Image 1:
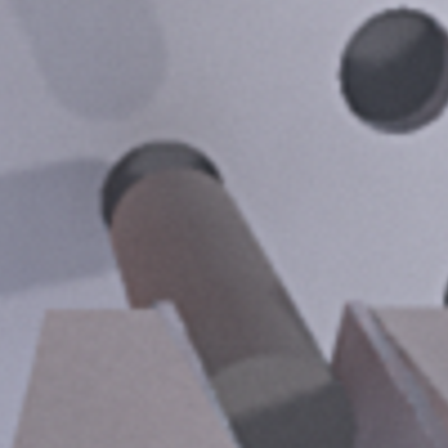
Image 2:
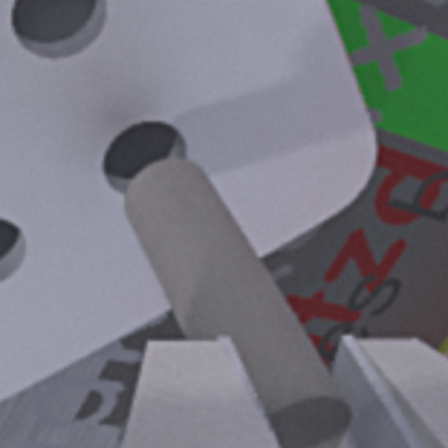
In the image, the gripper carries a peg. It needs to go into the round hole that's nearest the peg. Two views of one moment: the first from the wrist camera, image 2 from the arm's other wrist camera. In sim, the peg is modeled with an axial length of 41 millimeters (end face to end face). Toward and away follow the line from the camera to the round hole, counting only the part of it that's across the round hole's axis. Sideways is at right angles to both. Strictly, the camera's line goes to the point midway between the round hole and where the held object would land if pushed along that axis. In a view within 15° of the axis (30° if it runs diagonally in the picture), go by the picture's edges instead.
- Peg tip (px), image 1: (175, 231)
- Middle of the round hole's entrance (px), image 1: (163, 202)
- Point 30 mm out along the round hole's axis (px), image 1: (215, 323)
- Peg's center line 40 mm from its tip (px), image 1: (261, 432)
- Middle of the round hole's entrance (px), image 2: (145, 159)
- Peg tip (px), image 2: (167, 196)
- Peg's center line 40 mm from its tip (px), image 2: (293, 429)
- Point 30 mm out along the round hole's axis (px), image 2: (227, 304)
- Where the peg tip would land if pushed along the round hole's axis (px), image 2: (145, 160)
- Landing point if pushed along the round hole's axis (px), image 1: (162, 201)
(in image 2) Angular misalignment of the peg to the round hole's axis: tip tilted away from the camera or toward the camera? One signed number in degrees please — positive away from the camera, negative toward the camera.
0
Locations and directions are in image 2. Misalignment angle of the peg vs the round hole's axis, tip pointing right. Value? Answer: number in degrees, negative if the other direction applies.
0
